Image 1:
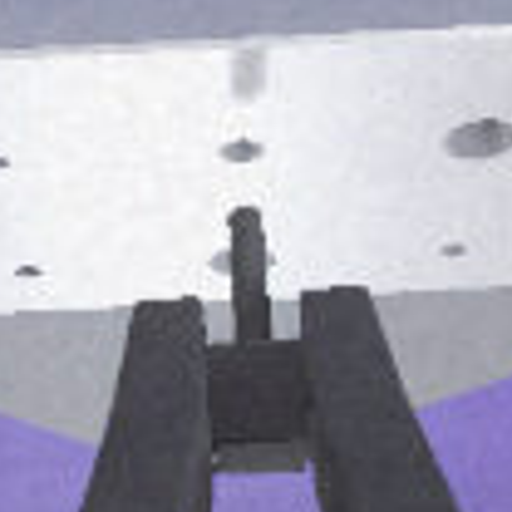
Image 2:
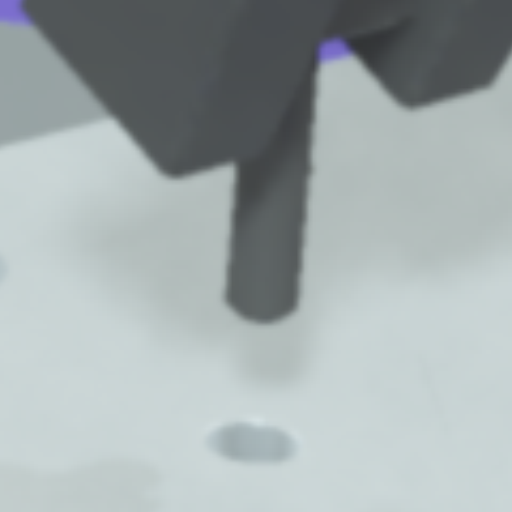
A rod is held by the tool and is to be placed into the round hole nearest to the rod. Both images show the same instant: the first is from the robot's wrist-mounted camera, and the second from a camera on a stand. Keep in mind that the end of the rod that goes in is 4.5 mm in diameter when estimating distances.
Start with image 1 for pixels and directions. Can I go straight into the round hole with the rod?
Yes. It's lined up and straight, so slide it straight in.
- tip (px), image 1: (244, 210)
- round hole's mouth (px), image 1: (241, 151)
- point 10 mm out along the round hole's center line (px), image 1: (246, 222)
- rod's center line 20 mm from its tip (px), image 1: (255, 364)
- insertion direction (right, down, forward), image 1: [-0.05, -0.80, 0.60]
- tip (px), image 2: (260, 313)
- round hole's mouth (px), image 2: (252, 441)
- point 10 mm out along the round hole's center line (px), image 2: (265, 287)
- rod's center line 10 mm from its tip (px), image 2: (273, 157)
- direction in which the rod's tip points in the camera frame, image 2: [-0.07, 0.95, 0.30]
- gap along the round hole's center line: 8.2 mm
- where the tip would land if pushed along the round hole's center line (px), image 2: (250, 439)
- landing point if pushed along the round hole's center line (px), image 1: (241, 152)
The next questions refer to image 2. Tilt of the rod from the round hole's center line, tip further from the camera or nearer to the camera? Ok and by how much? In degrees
0°
